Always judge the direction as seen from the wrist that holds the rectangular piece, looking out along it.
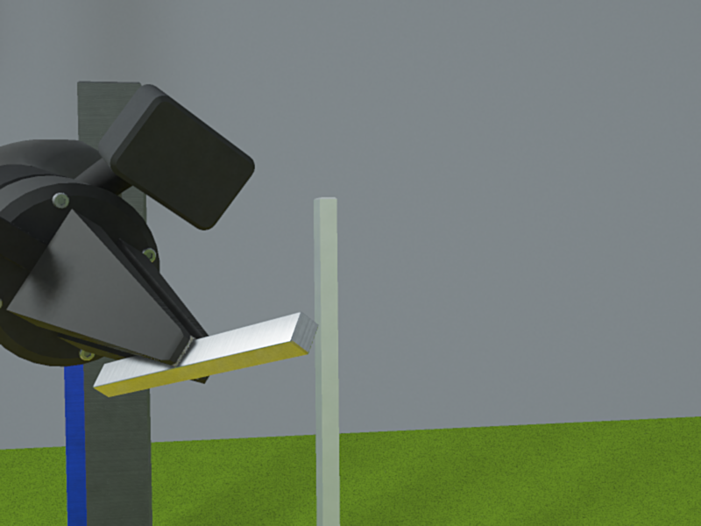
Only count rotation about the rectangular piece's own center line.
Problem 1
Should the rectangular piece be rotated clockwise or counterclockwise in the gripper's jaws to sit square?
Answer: Clockwise
